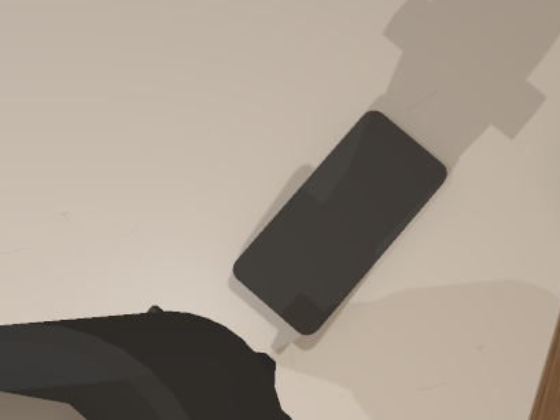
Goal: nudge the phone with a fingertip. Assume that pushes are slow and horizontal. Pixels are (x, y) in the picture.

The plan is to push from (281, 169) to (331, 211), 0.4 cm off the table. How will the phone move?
It slides along with almost no turn.
